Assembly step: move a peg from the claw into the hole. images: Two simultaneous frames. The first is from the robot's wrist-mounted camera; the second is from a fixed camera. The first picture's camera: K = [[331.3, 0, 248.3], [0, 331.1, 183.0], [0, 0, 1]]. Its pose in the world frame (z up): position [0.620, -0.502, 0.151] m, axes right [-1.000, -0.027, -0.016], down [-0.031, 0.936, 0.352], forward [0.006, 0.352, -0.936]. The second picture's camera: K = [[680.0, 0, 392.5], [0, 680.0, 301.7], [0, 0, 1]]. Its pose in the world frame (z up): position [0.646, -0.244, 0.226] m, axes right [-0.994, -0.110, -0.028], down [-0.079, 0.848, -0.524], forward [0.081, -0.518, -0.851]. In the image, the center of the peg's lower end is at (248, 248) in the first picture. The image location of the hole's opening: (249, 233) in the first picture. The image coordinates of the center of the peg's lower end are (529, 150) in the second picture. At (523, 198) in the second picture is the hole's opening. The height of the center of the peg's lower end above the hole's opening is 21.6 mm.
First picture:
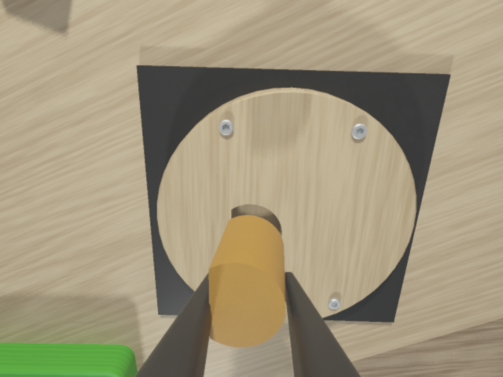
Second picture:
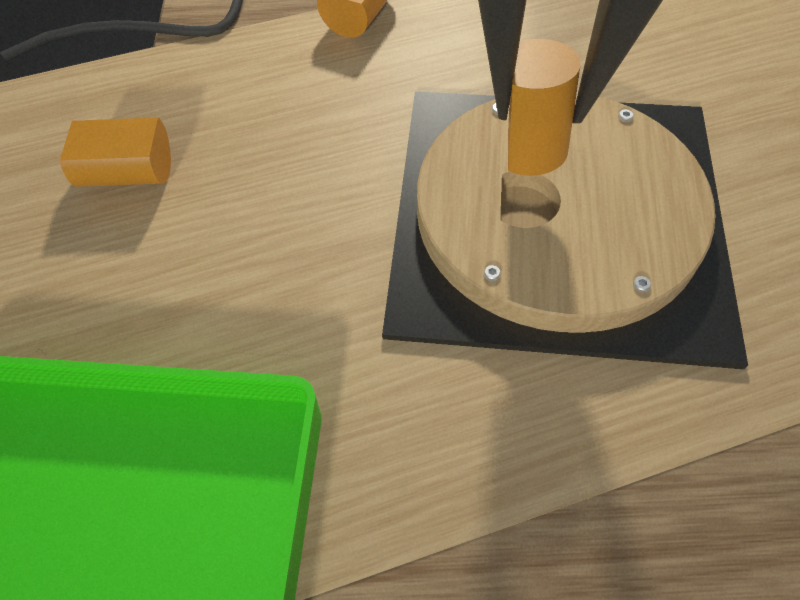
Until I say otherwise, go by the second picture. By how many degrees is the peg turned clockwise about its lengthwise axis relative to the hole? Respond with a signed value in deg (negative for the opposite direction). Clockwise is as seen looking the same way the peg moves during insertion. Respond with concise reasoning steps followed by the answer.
Across its leading end, its midline runs from (500, 150) to (559, 149)
Matched to the hole, that would run from (500, 149) to (559, 150)
So it's rolled about 1° counterclockwise
=> -1

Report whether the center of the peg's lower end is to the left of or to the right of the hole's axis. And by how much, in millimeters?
1.2 mm left

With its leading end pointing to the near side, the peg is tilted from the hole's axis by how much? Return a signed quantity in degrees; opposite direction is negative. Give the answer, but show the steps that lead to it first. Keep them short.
If it were straight, the peg would be seen about 45° from end-on
It's seen about 50° from end-on
Its rear end leans 50 - 45 = 5° to the far side, so its leading end points to the near side
=> 5

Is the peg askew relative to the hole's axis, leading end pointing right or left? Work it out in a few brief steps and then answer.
Leading end at (529, 150)
30 mm back along its center line: (535, 81)
If it were straight, that would be at (542, 86)
The difference has a component of 7.9 px left
At about 2.98 px/mm, that's 7.9 / 2.98 = 2.7 mm
Its rear end leans asin(2.7 / 30) = 5° that way, so its leading end points right
=> right

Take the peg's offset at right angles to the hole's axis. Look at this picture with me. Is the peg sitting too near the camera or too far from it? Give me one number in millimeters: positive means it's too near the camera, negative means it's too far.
-5.1 mm

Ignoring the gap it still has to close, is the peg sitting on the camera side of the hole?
No
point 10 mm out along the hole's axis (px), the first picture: (249, 244)
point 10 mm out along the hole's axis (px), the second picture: (526, 181)
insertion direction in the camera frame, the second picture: [0.03, 0.52, 0.85]
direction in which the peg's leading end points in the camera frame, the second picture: [0.09, 0.60, 0.79]
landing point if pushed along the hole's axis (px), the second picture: (522, 188)
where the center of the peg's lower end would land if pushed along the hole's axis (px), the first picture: (249, 223)
